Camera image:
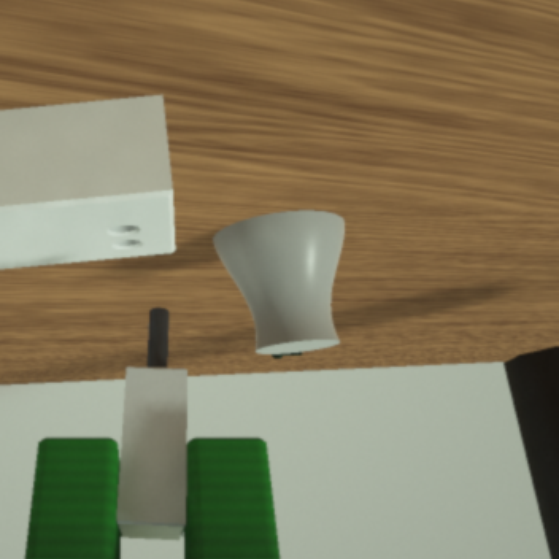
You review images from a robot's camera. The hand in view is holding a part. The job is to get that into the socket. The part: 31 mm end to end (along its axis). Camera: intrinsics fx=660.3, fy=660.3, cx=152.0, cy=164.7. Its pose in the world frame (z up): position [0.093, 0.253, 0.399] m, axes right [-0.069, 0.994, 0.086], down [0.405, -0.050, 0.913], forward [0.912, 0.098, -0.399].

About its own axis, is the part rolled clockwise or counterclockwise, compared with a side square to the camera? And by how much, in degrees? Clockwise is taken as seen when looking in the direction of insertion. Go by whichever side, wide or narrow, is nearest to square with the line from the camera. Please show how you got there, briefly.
Across its tip, its midline runs from [150, 320] to [168, 321]
Square to the camera, that would run from [150, 320] to [168, 321]
So it's rolled about 0°
So: 0°

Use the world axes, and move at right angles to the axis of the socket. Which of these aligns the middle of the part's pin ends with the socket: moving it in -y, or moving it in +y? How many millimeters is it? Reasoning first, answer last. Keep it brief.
Move right ≈ -4.5 mm, along [-0.08, 1.00, 0.00]
Move away from the camera ≈ -4.2 mm, along [1.00, 0.08, 0.00]
y: -4.5 × 1.0 + -4.2 × 0.08 = -4.8 mm
So: 4.8 mm -y

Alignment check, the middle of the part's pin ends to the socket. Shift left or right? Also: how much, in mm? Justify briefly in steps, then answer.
Tip at [159, 320], socket at [125, 238]
Gap along the axis ≈ 13.5 mm
Pushed straight in, it lands at [152, 243]
Its miss has a component of 26.0 px right
Scale that way ≈ 5.83 px/mm
Offset = 26.0 / 5.83 = 4.5 mm
So: 4.5 mm left

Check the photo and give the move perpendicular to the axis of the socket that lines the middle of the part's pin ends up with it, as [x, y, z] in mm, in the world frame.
[-3.8, -4.8, 0.0]

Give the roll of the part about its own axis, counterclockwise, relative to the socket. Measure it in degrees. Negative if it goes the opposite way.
-3

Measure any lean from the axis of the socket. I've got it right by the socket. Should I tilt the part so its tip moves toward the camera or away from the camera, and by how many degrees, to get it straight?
Tip toward the camera, 12°

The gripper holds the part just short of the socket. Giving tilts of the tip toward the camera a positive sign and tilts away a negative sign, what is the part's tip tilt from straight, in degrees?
-12°

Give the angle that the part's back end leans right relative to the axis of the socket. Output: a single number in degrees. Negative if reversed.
-7

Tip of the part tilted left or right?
Right

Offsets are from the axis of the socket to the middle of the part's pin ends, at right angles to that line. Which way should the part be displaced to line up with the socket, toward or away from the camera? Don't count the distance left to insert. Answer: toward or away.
toward

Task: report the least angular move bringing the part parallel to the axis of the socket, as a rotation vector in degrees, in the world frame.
[-8, 11, 0]

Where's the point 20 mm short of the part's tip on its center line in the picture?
[154, 448]
